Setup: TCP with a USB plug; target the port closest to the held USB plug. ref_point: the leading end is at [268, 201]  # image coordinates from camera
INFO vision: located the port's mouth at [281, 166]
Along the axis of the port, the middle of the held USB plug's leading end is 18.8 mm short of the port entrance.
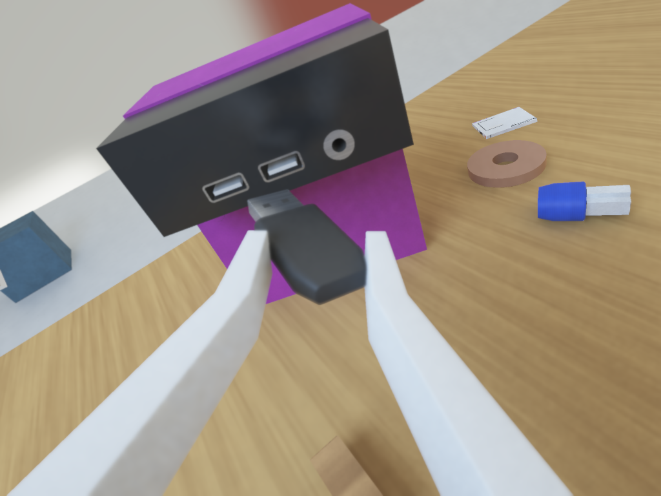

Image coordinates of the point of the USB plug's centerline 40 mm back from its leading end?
[342, 286]
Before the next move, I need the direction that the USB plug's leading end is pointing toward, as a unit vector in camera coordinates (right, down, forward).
[-0.49, -0.52, 0.69]
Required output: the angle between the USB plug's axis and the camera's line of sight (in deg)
34.9°
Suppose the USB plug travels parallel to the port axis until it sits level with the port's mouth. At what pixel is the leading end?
[269, 172]
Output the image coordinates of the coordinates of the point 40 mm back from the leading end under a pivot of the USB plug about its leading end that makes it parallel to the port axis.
[265, 301]
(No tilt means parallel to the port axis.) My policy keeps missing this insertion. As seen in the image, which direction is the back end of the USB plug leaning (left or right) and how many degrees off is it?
Right, 23.2 degrees
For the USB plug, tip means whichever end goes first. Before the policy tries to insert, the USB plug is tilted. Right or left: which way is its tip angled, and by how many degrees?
Left, 23.2 degrees
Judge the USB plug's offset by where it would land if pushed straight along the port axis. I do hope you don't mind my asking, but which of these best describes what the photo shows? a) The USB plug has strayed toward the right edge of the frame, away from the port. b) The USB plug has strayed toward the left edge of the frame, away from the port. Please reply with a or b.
b
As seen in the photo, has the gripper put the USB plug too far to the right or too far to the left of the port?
It has put it too far to the left.
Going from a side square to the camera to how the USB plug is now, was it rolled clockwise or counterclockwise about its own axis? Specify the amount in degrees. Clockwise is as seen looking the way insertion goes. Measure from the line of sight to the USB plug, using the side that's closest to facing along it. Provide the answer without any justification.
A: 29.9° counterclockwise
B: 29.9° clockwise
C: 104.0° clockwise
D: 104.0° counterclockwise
B
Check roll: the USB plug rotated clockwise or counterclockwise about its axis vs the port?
clockwise
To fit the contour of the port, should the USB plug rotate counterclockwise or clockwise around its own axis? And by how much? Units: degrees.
counterclockwise, 18.9°
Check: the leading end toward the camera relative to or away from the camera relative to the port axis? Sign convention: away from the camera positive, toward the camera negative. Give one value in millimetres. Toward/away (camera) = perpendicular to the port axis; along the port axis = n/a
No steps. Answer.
1.9
